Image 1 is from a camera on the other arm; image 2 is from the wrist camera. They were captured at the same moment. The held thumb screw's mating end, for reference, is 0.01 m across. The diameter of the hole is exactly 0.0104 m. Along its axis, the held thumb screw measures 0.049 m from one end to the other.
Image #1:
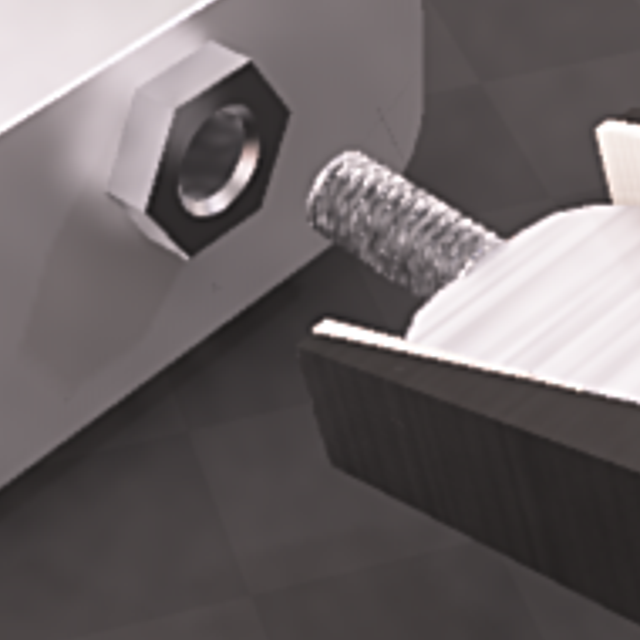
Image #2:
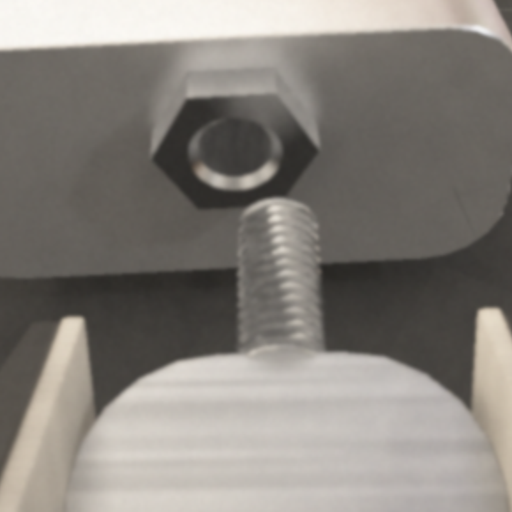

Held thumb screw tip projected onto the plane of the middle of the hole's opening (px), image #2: x=272, y=159
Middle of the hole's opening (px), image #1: x=219, y=160
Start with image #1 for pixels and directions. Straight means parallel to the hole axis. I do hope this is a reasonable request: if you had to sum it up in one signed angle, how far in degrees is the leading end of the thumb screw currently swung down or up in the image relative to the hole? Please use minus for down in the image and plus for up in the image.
+5°
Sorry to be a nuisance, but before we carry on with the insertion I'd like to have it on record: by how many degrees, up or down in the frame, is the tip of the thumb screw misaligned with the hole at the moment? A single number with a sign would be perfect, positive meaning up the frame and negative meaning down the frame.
+5°
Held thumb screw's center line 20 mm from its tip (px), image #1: x=478, y=279
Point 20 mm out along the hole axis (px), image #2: x=237, y=265
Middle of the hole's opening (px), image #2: x=235, y=154
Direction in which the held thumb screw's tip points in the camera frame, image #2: [0.00, -0.67, 0.74]
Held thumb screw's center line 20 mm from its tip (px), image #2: x=281, y=366
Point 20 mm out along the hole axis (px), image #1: x=360, y=232
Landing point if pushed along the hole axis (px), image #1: x=252, y=147
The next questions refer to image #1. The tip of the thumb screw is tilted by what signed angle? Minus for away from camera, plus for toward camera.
+2°
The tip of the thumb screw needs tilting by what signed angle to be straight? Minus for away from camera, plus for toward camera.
-2°
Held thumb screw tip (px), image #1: x=336, y=190
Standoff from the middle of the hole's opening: 12.3 mm
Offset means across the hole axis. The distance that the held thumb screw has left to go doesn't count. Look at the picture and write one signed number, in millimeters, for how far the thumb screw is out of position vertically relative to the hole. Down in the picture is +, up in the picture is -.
-2.8 mm
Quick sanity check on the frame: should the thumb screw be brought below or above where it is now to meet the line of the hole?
Below
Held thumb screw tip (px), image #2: x=277, y=223
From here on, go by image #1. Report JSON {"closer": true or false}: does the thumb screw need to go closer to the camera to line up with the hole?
{"closer": true}
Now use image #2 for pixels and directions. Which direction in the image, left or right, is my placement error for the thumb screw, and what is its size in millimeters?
Right, 5.1 mm
